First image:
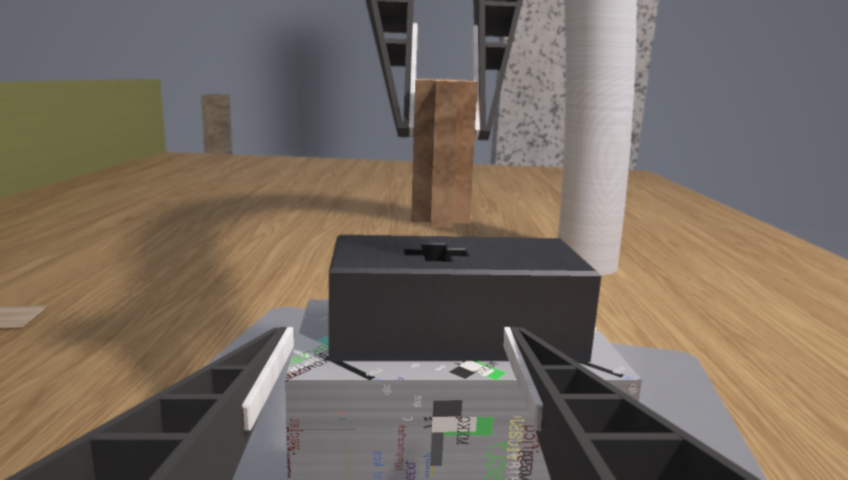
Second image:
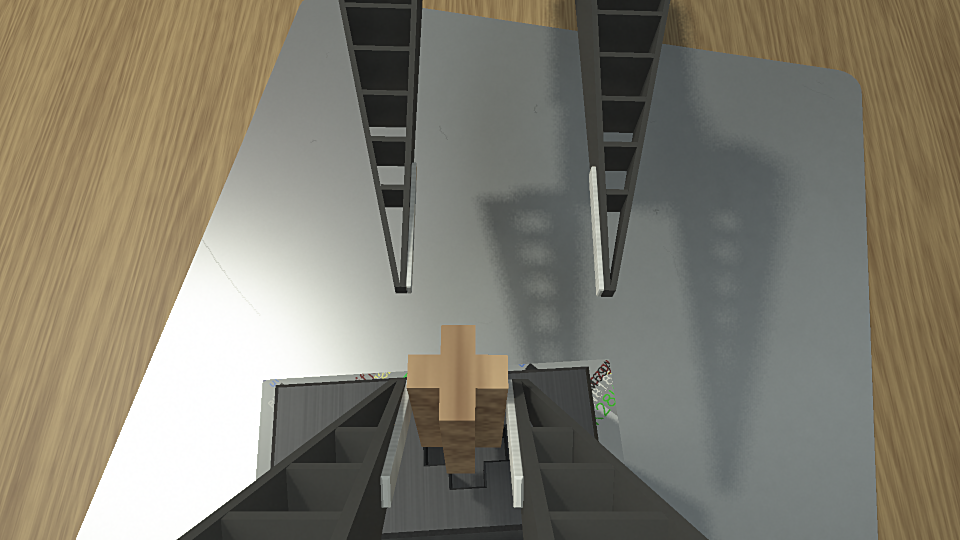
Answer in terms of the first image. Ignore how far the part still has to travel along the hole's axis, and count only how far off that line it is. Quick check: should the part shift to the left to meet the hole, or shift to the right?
It should shift to the left.
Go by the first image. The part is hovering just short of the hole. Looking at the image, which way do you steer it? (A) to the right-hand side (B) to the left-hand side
B
